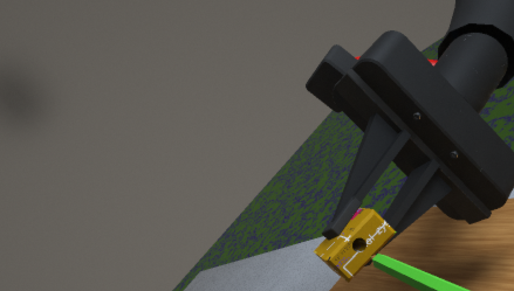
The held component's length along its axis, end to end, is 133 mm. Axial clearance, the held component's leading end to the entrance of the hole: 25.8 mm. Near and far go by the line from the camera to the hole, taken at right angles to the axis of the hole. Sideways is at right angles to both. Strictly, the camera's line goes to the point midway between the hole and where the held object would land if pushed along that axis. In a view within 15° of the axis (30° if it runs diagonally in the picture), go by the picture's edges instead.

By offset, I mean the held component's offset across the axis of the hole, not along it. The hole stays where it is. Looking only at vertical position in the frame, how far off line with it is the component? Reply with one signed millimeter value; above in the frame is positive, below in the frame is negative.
-3.1 mm
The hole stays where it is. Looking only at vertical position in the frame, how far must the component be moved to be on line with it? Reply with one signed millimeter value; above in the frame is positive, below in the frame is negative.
+3.1 mm
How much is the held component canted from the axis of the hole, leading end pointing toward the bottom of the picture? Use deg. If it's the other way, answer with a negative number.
-0.1
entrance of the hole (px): x=359, y=245
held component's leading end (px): x=371, y=257
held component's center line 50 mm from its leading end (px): x=410, y=275
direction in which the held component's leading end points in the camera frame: [-0.09, -0.13, 0.99]
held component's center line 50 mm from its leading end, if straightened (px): x=411, y=275
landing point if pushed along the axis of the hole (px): x=356, y=250
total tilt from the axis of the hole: 0.2°
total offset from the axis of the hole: 3.1 mm
